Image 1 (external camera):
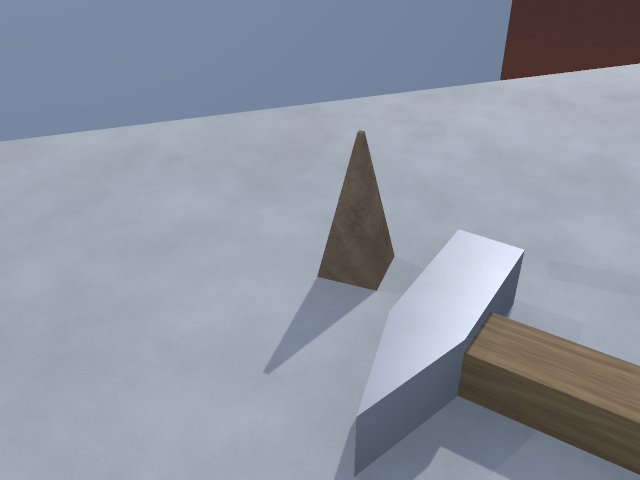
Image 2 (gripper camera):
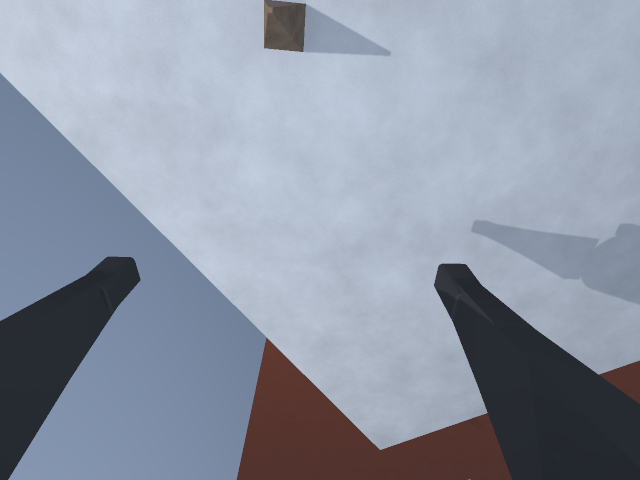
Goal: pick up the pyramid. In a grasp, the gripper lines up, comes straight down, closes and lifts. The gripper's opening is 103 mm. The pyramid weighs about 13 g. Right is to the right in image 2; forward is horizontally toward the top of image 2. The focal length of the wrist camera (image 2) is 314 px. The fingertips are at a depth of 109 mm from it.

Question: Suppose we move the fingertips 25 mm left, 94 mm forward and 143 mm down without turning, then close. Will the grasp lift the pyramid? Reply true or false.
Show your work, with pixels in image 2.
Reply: Open fingertips: [177, 8] and [346, 12]
Their height above the table: 38 mm
Way in: clear.
The fingers overlap it by 32 mm from their tips.
Width at the pads: 14 mm
Once gripped, the pads press on it about 10° from head-on.
Weight: about 13 g
Center of mass: [281, 23], 4 mm horizontally from the middle of where it's gripped
The pads can hold that.
Answer: true
